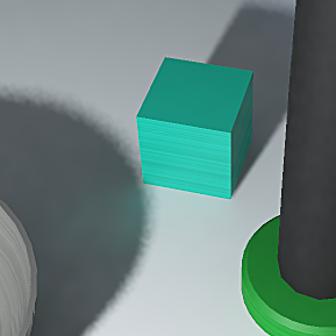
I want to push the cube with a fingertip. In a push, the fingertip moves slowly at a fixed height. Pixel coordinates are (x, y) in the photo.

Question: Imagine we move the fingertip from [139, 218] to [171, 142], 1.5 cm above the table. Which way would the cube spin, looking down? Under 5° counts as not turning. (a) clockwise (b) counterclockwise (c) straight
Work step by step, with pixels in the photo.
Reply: In the photo, it goes mostly up.
The center of mass is at [197, 127]. Projected to the push's height, it's at [198, 143].
The push's line passes left of the center of mass.
Pushing up, left of the center of mass, turns it clockwise.
Answer: a
